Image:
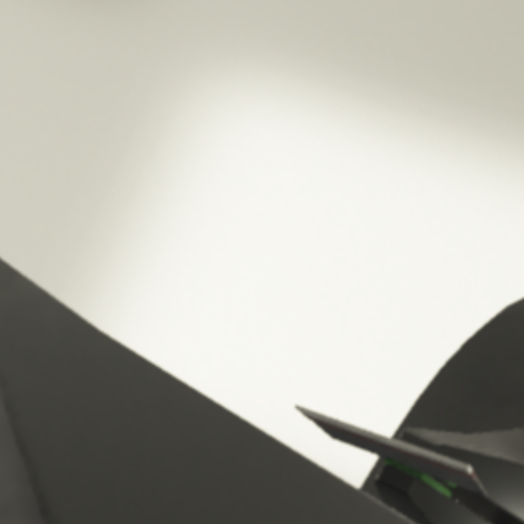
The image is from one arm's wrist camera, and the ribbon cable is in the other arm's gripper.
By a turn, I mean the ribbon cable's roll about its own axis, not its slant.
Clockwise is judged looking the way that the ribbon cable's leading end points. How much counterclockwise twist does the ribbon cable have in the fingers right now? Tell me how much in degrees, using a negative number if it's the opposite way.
-5
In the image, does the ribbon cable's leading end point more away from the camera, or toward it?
Toward
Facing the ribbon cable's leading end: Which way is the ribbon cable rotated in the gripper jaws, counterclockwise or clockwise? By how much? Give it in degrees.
5 degrees counterclockwise
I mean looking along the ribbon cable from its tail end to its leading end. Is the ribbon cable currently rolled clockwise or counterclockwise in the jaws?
Clockwise
